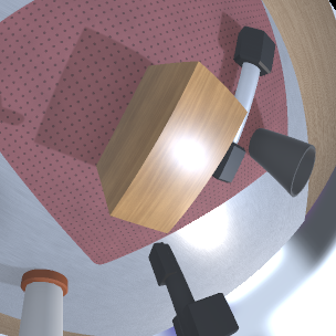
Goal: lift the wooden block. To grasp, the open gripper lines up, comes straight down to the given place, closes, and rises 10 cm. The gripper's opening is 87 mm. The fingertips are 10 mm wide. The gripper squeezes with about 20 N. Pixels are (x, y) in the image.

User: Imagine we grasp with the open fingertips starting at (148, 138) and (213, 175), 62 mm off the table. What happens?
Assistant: A finger hits the wooden block on the way in.
